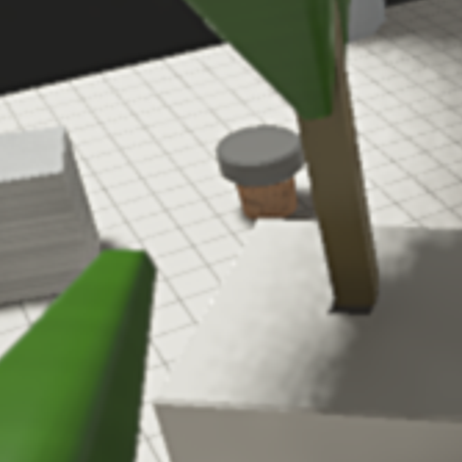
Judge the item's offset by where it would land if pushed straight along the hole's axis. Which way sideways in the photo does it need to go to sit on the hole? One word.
left
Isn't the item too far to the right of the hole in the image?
Yes
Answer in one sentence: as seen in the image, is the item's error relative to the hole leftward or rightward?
Its error is rightward.
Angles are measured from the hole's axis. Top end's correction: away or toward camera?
away
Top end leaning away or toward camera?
toward
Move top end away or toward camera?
away
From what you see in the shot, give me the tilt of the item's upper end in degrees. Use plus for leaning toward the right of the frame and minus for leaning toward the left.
-2°
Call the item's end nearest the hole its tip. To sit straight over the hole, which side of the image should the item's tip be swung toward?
Left
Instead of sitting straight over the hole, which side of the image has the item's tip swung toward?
Right
